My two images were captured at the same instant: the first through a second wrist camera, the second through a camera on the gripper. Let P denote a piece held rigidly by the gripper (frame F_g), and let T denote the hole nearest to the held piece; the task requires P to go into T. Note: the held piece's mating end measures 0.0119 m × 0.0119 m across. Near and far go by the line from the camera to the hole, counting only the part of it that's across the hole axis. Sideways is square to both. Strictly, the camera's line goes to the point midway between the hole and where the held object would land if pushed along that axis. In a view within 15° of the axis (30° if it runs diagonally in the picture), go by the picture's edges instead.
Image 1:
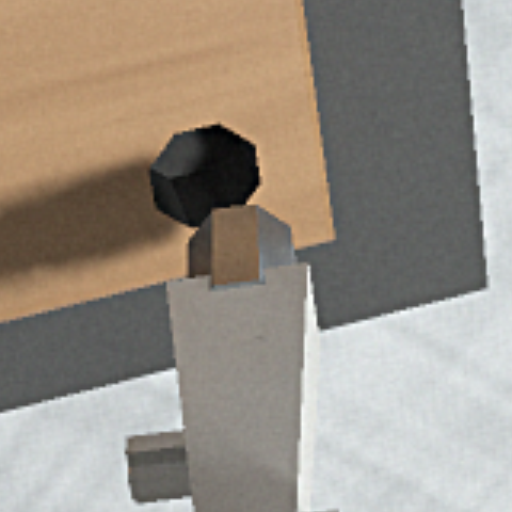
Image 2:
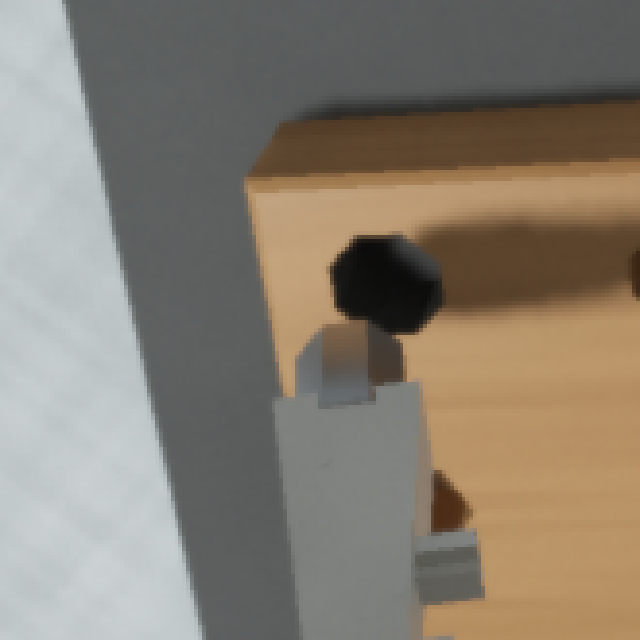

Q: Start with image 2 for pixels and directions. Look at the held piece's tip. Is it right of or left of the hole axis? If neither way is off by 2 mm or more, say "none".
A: none
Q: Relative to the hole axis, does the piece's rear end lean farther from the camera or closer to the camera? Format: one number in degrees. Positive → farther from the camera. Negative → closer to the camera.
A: -4
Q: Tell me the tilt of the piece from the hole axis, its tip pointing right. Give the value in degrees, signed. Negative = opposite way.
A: -12
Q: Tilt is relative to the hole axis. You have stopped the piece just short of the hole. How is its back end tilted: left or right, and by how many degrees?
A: Right, 12°
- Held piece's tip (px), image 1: (242, 249)
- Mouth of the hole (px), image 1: (205, 176)
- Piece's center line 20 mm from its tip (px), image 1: (245, 342)
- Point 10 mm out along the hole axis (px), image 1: (222, 213)
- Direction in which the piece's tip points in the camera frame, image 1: [-0.02, -0.46, 0.89]
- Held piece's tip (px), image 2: (352, 366)
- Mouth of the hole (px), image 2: (386, 286)
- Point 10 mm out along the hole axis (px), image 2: (370, 324)
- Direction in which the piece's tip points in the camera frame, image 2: [-0.02, -0.46, 0.89]
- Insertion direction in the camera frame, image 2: [0.20, -0.46, 0.87]
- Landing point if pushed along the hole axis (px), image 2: (384, 287)
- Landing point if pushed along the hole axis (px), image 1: (206, 175)
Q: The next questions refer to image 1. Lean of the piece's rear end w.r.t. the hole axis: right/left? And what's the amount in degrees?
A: 12 degrees left
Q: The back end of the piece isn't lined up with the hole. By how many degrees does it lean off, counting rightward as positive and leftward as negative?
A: -12°
